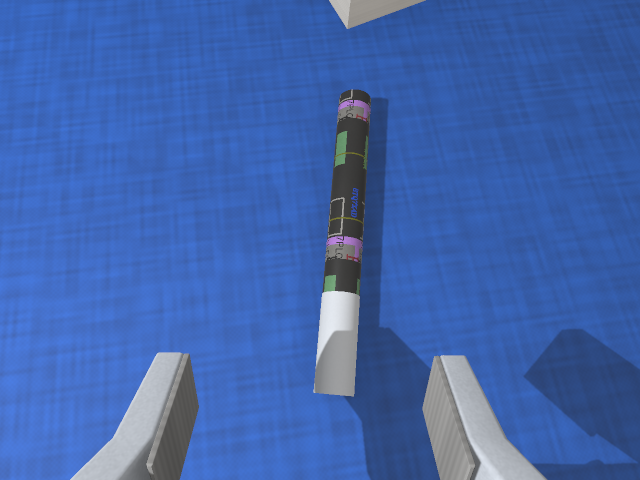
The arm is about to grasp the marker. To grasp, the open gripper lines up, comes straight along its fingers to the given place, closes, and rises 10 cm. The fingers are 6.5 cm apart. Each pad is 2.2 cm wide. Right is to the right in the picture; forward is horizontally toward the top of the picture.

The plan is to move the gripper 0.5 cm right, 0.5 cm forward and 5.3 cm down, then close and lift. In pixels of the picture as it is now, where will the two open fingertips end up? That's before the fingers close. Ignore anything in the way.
(240, 370) and (403, 371)

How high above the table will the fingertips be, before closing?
1.0 cm

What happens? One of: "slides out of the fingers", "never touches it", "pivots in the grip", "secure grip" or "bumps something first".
secure grip
